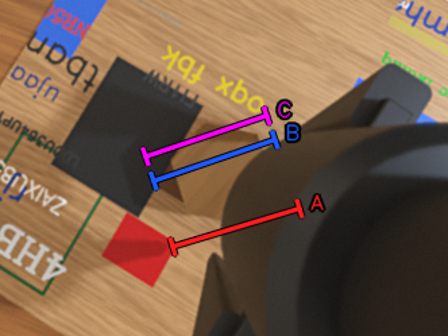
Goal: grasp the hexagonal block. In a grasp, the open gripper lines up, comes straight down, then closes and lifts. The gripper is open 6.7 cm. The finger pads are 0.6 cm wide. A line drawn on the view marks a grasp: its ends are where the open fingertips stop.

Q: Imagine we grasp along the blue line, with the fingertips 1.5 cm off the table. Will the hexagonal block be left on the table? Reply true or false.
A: false
